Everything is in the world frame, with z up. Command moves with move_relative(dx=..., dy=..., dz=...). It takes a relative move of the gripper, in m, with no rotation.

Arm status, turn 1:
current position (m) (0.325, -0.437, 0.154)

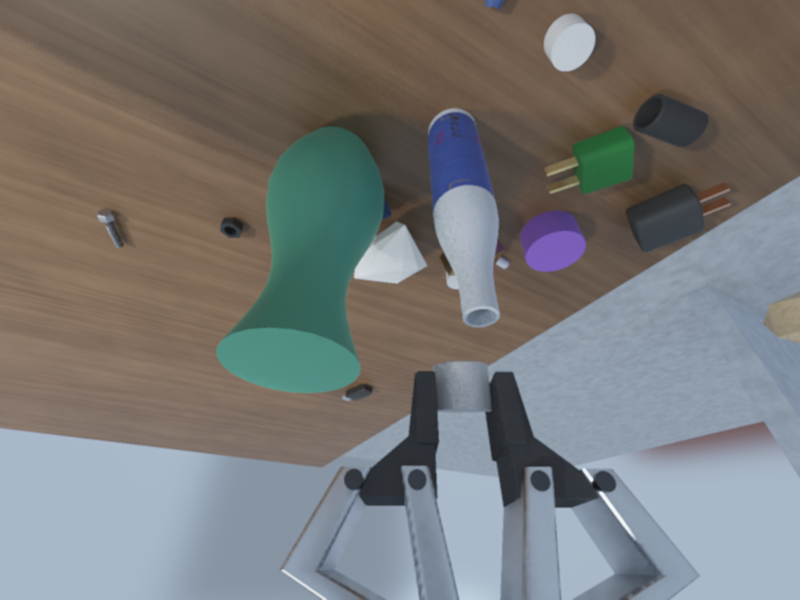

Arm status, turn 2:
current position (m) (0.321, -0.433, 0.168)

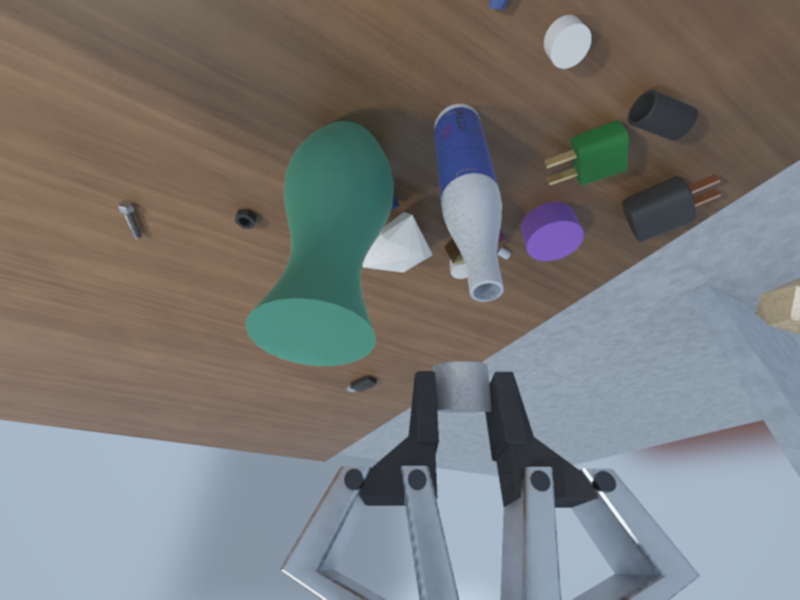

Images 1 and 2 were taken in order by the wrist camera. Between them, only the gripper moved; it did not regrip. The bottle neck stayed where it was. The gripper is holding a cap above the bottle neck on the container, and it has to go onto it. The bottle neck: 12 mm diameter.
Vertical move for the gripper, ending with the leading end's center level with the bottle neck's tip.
move_relative(dx=0.000, dy=0.000, dz=-0.029)
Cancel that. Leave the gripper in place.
move_relative(dx=0.000, dy=0.000, dz=0.000)
